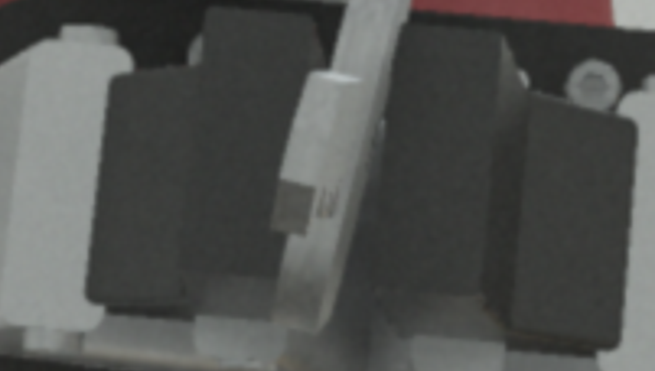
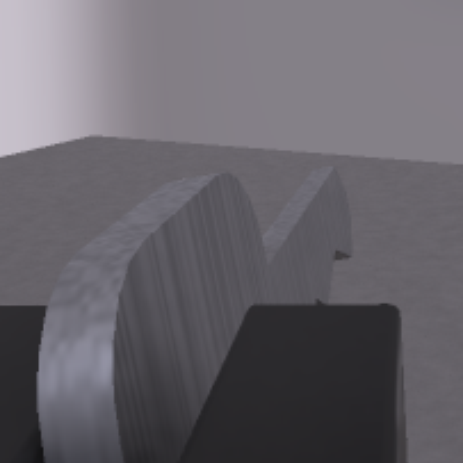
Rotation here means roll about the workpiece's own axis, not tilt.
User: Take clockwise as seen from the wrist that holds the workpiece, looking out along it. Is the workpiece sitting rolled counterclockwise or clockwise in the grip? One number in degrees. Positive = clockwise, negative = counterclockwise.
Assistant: -9
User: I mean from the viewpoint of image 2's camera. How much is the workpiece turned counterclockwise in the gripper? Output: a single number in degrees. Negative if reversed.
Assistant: 9
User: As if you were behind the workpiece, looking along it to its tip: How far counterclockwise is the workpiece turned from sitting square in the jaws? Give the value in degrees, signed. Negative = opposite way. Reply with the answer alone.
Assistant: 9
